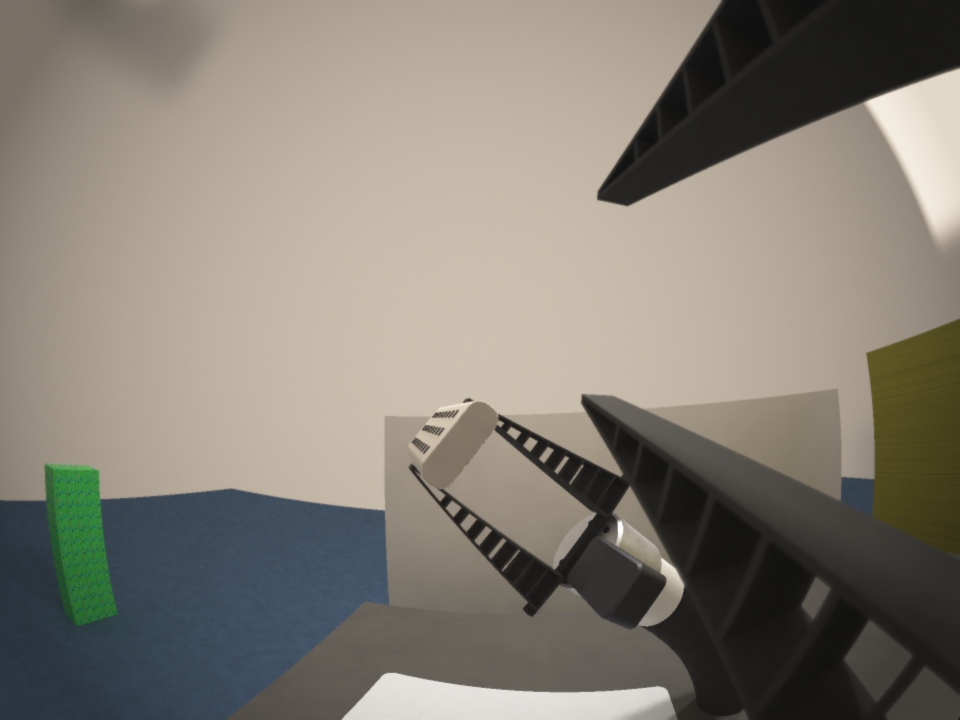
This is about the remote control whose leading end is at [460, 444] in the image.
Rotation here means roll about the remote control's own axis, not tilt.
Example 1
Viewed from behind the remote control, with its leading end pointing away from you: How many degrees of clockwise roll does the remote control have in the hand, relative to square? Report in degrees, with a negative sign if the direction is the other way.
1
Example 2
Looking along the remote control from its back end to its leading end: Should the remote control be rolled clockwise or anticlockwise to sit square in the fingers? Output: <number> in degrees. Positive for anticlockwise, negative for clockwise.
1
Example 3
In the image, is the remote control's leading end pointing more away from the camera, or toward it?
Toward
